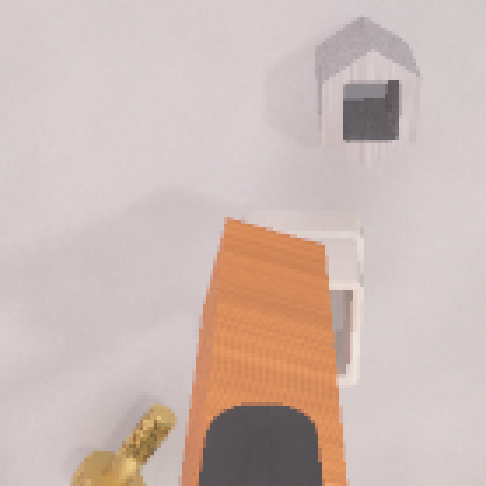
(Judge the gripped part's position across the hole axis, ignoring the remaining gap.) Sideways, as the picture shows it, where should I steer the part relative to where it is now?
Further right

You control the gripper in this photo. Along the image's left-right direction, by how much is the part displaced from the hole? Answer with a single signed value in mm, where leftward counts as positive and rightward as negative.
+10.0 mm

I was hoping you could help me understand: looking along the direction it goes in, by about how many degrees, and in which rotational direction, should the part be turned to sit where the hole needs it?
16° counterclockwise

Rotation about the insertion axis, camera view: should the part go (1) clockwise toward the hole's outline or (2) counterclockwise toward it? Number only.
2

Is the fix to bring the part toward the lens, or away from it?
Away from the lens, 17.2 mm.
